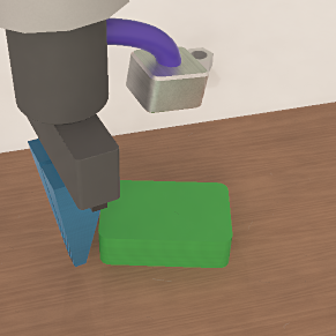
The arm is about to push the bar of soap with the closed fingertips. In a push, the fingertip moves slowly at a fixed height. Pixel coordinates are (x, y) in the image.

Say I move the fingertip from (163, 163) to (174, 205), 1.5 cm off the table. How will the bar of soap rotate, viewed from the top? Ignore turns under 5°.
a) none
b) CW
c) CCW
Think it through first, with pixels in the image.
In the image, it goes mostly down.
The center of mass is at (164, 222).
The push's line passes right of the center of mass.
Pushing down, right of the center of mass, turns it clockwise.
Answer: b
